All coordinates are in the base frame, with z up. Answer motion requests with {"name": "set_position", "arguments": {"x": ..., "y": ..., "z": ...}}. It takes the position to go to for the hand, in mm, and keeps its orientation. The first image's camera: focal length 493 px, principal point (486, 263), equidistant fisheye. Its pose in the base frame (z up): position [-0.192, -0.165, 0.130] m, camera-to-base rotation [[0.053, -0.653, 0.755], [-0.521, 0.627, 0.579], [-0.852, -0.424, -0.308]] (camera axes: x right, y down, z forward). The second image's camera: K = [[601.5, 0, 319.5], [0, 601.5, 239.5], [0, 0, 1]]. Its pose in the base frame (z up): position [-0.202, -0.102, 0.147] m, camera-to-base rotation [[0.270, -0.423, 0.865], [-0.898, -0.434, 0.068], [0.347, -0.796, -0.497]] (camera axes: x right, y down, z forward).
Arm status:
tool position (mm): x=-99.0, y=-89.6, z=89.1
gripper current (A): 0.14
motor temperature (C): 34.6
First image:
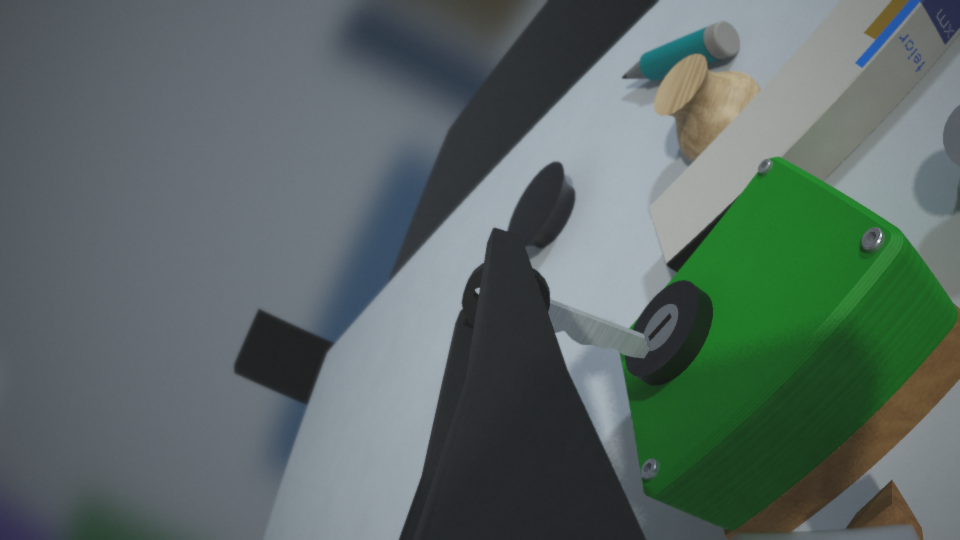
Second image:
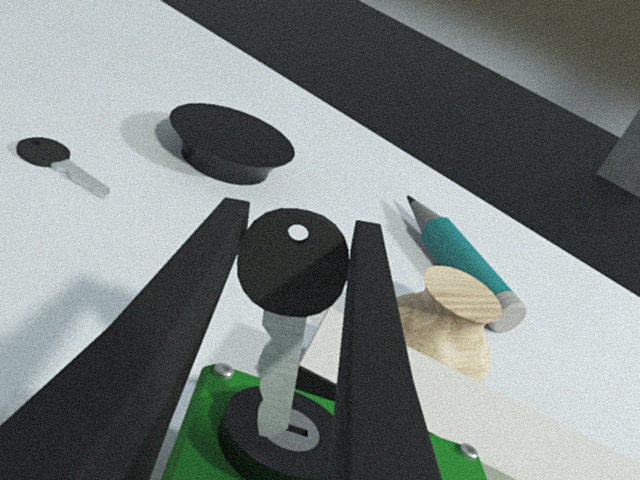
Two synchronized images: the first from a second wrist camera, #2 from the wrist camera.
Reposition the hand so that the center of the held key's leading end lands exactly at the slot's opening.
{"name": "set_position", "arguments": {"x": -91.5, "y": -93.6, "z": 85.7}}
